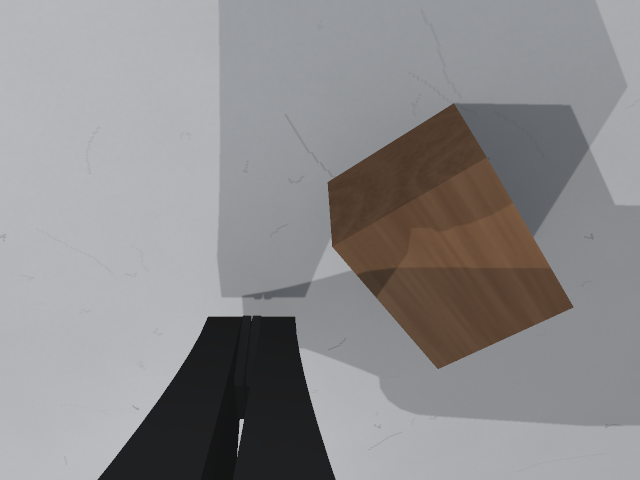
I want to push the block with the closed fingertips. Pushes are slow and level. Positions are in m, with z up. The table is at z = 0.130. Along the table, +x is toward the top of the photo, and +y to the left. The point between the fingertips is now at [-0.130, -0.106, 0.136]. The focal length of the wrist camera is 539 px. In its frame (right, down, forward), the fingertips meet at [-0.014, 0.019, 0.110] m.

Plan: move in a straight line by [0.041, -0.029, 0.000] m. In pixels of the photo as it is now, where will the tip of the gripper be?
[417, 147]

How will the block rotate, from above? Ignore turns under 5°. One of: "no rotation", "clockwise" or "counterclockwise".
clockwise

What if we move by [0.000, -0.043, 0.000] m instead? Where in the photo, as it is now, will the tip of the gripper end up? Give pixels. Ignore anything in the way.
[464, 328]
